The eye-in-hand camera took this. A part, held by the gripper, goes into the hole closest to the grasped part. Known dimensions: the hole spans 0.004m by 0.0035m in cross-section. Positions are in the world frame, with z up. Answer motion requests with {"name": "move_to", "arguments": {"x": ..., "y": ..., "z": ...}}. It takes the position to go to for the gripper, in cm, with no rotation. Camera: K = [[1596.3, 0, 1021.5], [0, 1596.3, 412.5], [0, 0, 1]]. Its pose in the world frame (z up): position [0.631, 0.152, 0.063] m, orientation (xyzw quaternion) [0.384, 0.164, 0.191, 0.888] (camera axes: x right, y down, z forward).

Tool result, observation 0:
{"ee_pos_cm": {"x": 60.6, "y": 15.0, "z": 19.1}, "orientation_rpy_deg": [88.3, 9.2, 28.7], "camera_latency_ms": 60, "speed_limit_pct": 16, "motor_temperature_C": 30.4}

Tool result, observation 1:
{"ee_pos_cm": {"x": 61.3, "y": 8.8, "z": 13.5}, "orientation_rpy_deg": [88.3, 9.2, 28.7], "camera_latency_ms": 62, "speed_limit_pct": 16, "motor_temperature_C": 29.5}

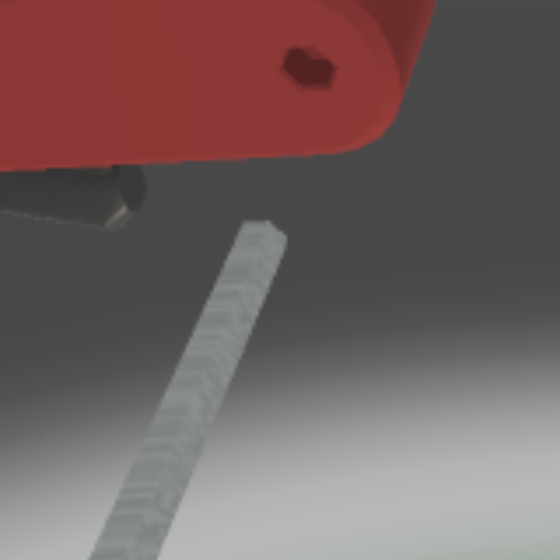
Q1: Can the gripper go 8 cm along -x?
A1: {"name": "move_to", "arguments": {"x": 53.3, "y": 8.8, "z": 13.5}}
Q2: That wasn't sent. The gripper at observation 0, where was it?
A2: {"x": 60.6, "y": 15.0, "z": 19.1}
